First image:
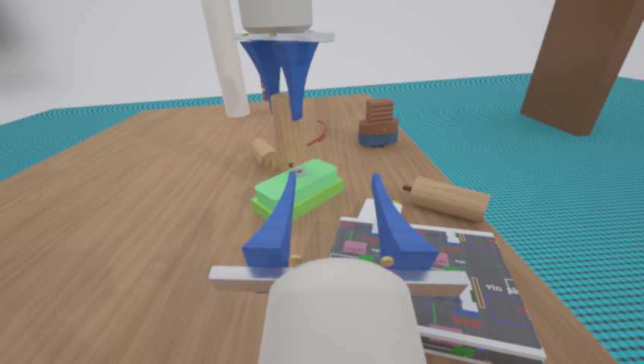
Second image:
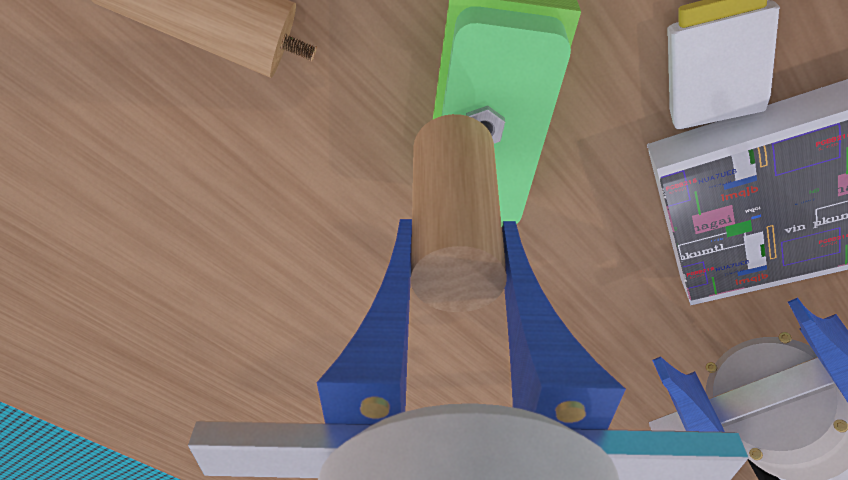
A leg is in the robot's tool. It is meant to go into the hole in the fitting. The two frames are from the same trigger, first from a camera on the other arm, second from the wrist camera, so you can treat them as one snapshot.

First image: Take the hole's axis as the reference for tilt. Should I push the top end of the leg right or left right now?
Left
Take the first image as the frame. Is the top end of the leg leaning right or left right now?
Right
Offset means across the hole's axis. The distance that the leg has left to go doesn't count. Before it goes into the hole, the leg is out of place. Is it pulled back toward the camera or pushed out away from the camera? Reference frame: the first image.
Pushed out
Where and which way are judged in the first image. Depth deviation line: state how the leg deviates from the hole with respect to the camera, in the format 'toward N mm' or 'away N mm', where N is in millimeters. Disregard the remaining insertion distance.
away 8.3 mm
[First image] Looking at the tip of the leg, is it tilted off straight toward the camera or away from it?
Away
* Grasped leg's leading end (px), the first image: (291, 166)
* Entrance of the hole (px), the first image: (298, 171)
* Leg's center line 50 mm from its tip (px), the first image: (286, 121)
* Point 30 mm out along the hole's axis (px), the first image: (295, 144)
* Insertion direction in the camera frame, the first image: [0.07, 0.86, 0.50]
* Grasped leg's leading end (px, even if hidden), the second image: (452, 131)
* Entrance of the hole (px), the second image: (483, 130)
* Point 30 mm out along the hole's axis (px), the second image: (485, 179)
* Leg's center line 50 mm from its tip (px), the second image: (456, 221)
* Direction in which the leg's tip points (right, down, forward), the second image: [0.02, -0.68, 0.74]
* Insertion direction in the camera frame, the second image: [0.06, -0.67, 0.74]
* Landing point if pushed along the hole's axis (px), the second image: (453, 128)
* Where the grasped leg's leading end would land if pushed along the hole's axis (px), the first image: (291, 168)
